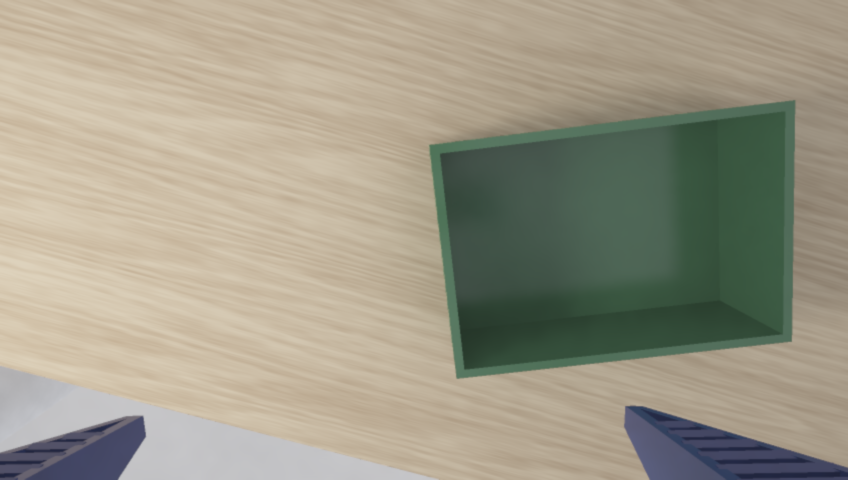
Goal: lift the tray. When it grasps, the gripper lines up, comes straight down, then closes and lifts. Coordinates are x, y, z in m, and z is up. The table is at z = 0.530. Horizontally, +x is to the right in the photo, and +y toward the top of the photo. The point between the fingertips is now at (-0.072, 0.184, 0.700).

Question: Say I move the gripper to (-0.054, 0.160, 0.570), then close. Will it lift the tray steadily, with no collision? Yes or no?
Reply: Yes
